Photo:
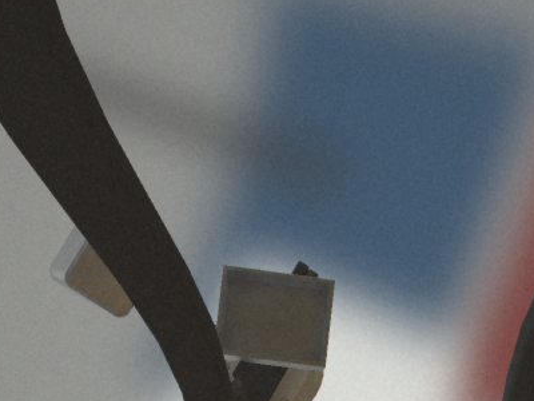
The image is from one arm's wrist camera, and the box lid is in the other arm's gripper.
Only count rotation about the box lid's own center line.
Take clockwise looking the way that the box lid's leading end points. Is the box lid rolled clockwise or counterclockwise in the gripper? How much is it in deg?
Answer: Clockwise, 24 deg

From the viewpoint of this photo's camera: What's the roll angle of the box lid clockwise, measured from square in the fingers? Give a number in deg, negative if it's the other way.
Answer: -24
